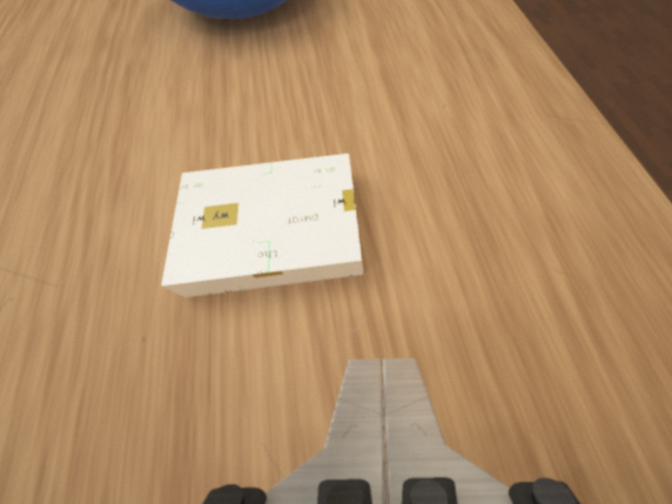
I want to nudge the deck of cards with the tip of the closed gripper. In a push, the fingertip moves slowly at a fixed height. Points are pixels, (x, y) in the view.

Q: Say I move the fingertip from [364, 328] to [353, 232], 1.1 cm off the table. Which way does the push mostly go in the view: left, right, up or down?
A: up

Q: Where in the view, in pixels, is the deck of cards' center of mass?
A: [270, 222]

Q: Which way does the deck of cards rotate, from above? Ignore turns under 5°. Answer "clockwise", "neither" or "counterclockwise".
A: counterclockwise
